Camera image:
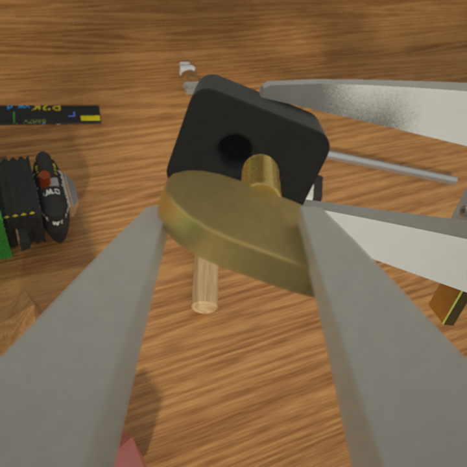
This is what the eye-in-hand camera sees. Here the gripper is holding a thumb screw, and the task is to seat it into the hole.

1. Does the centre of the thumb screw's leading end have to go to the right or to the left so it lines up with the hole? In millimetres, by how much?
Left, 7.1 mm
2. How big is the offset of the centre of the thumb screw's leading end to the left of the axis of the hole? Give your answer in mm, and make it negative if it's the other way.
-7.1
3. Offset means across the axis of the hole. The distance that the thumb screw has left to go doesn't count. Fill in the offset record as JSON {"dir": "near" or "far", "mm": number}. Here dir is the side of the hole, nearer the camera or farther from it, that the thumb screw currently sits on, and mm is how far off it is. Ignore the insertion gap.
{"dir": "far", "mm": 1.7}
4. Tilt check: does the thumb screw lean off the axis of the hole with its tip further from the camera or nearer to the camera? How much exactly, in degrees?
Further, 1°
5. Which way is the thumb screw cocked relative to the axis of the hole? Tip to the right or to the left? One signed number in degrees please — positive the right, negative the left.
+1
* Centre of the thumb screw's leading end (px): [260, 170]
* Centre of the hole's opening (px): [234, 153]
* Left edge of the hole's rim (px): [216, 153]
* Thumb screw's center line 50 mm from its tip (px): [261, 261]
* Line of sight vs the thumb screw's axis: 19°
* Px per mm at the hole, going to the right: 3.5
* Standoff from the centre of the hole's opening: 10.2 mm
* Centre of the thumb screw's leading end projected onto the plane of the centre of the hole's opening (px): [259, 158]
